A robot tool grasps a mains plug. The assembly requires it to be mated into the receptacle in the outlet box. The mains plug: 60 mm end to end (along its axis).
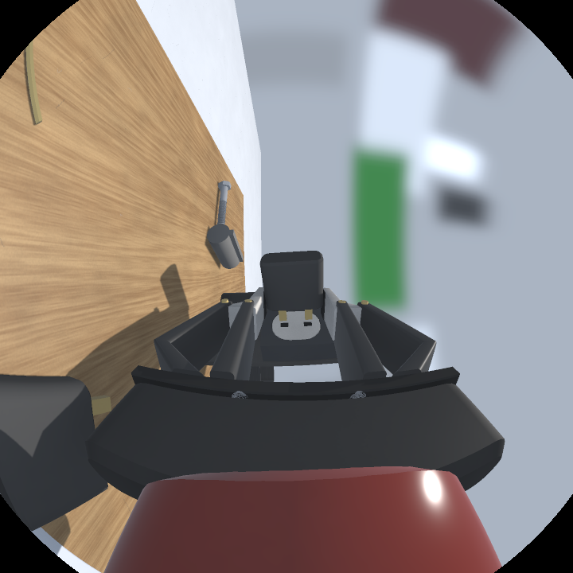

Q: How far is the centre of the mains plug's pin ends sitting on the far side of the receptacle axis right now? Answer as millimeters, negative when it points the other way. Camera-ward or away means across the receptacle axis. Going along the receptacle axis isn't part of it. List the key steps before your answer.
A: Tip at (295, 319), receptacle at (296, 324)
Gap along the axis ≈ 14.6 mm
Pushed straight in, it lands at (295, 330)
Its miss has a component of 5.6 px toward the camera
Scale that way ≈ 0.8 px/mm
Offset = 5.6 / 0.8 = 7.0 mm
So: -7.0
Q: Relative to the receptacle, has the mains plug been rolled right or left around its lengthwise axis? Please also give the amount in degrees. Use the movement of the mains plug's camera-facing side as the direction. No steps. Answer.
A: left, 3°
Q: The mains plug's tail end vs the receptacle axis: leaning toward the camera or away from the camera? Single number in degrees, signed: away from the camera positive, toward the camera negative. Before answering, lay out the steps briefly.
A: Tip at (295, 319)
50 mm back along its center line: (292, 268)
If it were straight, that would be at (295, 271)
The difference has a component of 3.0 px away from the camera
At about 0.75 px/mm, that's 3.0 / 0.75 = 4.0 mm
Its tail end leans asin(4.0 / 50) = 5° that way, so its tip points toward the camera
So: 5
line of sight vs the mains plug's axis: 48°
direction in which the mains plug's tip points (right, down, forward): [0.08, 0.83, 0.55]
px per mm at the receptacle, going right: 1.1
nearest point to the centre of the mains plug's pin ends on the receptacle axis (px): (296, 313)
